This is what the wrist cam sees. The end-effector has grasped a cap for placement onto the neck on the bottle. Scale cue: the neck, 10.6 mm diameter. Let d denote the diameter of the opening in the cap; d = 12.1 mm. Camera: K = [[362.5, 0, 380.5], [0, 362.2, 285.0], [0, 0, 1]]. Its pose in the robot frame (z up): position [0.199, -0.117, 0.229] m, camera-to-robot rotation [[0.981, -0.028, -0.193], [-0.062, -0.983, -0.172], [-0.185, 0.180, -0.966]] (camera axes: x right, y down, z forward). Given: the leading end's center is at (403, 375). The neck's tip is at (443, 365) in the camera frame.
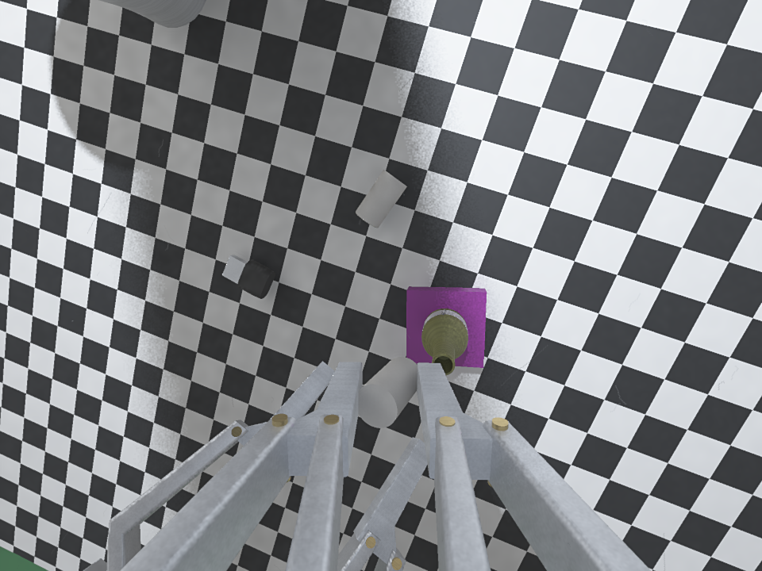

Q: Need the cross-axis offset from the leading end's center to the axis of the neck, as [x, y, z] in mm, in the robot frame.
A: [17.1, 0.4, 0.0]

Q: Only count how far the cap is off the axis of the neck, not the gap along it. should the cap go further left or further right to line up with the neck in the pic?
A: further right

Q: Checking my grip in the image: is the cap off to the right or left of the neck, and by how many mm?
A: Left, 16.7 mm

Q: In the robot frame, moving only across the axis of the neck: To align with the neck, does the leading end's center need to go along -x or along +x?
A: +x

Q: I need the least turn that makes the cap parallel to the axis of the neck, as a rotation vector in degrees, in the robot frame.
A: [2, 13, 0]

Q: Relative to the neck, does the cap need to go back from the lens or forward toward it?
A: Forward toward the lens, 3.9 mm.

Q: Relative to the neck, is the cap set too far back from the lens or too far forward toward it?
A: Too far back from the lens, 3.9 mm.

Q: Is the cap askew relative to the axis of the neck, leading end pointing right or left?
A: Right

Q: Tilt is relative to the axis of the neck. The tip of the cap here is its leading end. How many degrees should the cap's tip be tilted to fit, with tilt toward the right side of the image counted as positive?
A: -13°

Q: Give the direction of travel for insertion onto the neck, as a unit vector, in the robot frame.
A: [0.00, 0.00, -1.00]

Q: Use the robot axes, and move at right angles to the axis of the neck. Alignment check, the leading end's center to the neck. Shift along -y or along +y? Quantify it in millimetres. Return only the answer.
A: 0.4 mm +y

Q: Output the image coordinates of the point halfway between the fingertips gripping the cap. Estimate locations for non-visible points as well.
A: (389, 376)

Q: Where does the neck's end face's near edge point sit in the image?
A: (445, 354)

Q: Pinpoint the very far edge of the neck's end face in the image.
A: (441, 375)

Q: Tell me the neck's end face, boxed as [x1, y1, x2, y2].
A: [431, 354, 455, 375]

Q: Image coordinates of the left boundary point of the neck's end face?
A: (431, 362)

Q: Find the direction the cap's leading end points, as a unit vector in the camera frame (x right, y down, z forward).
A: [0.40, -0.16, 0.90]

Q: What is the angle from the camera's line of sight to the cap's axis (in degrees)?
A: 30

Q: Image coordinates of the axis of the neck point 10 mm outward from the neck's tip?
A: (442, 374)

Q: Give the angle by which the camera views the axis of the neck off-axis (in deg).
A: 23

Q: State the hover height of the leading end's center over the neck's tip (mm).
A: 10.8

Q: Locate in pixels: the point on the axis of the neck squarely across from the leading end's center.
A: (442, 374)

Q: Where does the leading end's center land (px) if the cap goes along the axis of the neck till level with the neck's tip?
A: (406, 365)
